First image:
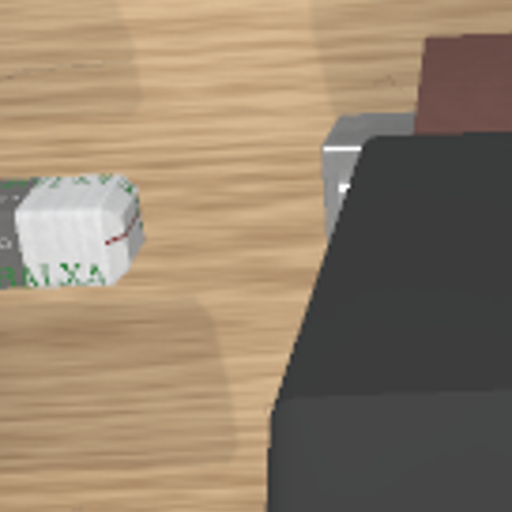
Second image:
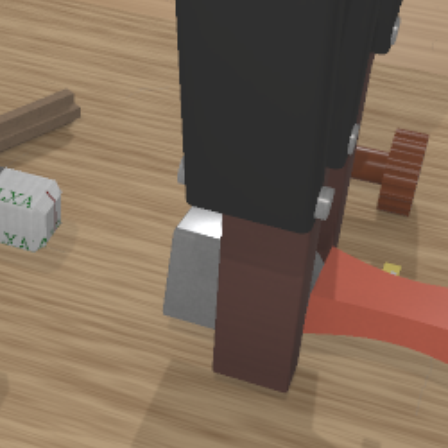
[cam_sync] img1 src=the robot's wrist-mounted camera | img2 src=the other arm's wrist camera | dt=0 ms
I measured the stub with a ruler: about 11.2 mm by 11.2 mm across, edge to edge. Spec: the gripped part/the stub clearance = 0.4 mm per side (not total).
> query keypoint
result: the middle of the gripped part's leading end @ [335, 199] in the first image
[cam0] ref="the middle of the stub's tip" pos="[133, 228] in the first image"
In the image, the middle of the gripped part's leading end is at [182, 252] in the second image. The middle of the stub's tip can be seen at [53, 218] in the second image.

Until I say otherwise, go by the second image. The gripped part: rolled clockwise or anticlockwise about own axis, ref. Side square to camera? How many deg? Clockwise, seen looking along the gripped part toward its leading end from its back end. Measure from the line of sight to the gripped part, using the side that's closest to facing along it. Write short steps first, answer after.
Across its leading end, its midline runs from [176, 293] to [189, 208]
Square to the camera, that would run from [170, 299] to [195, 204]
So it's rolled about 30° anticlockwise
Answer: 30° anticlockwise
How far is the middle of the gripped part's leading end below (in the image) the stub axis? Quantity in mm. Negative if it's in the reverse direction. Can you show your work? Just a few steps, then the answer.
Leading end at [182, 252], stub at [53, 218]
Gap along the axis ≈ 26.2 mm
Pushed straight on, it lands at [58, 218]
Its miss has a component of 1.4 px toward the top of the picture
Scale that way ≈ 5.06 px/mm
Offset = 1.4 / 5.06 = 0.3 mm
Answer: -0.3
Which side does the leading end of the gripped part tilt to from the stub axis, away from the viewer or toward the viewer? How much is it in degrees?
0°
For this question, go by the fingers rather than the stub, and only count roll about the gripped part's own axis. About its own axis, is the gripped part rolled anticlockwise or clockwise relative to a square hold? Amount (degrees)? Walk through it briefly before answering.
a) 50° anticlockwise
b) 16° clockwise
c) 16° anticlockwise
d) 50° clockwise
Across its leading end, its midline runs from [176, 293] to [189, 208]
Square in the fingers, that would run from [181, 286] to [184, 216]
So it's rolled about 16° clockwise
Answer: b
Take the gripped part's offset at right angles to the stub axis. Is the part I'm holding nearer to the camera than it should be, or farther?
It's farther than it should be.
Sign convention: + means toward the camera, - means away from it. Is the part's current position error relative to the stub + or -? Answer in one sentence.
The error is -.
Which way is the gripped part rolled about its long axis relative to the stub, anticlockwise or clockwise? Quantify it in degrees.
10° clockwise
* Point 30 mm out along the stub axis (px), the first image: [364, 219]
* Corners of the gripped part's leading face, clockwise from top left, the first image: [340, 112], [348, 247], [330, 295], [320, 145]
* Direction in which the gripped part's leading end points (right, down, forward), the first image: [-1.00, 0.04, 0.02]
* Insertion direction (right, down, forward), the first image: [-1.00, 0.04, 0.02]
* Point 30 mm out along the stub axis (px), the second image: [198, 257]
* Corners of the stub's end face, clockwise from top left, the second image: [62, 189], [62, 223], [45, 247], [44, 213]
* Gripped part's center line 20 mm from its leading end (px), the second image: [283, 279]
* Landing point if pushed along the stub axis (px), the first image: [134, 207]
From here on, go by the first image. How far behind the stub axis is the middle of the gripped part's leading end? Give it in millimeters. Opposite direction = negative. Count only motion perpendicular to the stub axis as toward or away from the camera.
+0.4
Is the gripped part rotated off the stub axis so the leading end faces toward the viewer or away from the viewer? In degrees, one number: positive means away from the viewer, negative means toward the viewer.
0
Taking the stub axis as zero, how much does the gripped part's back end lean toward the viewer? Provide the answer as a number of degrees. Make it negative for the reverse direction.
0
